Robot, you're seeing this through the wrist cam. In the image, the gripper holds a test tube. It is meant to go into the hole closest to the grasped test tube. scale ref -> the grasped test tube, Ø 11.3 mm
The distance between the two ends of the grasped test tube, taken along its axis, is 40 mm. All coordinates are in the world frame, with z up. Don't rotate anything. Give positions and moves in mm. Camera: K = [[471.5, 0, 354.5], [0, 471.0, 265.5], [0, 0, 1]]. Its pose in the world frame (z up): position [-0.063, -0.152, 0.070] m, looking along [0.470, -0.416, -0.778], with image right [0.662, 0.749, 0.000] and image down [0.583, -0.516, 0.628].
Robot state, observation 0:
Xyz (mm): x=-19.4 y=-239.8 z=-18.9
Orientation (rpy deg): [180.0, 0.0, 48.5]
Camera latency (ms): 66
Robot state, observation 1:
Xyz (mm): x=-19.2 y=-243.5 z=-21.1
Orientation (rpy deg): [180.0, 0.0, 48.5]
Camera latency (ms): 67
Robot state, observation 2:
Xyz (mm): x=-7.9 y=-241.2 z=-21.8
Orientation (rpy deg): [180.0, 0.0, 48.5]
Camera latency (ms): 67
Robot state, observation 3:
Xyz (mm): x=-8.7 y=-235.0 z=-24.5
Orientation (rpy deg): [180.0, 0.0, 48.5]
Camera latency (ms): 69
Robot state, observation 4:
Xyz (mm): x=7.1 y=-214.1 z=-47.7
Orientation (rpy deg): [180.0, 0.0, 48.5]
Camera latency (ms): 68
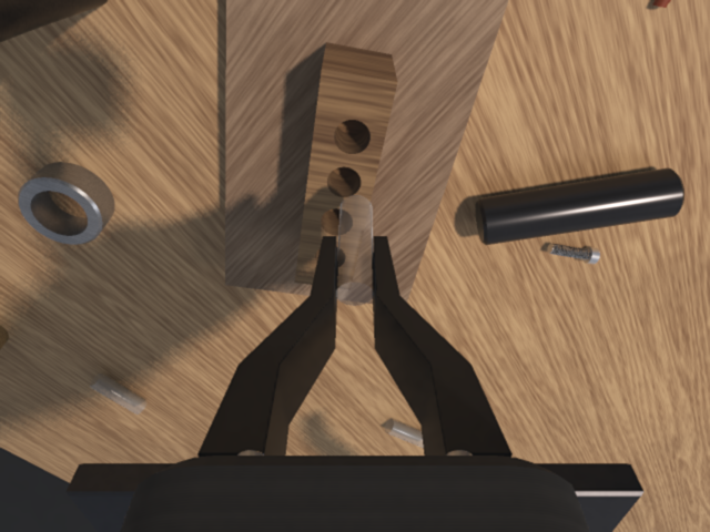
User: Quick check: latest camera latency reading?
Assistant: 68 ms
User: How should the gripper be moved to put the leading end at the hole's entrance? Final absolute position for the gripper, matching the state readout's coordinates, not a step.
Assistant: x=5.1 y=-218.5 z=-67.5
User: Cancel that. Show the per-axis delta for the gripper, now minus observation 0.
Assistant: x=26.5 y=25.7 z=-28.8
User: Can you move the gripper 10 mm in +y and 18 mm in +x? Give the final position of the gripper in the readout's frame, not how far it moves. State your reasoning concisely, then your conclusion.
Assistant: Now at x=7.1 y=-214.1 z=-47.7
Move by x=18.0 y=10.0 z=0.0
x: 7.1 + 18.0 = 25.1
y: -214.1 + 10.0 = -204.1
z: -47.7 + 0.0 = -47.7
Final answer: x=25.1 y=-204.1 z=-47.7
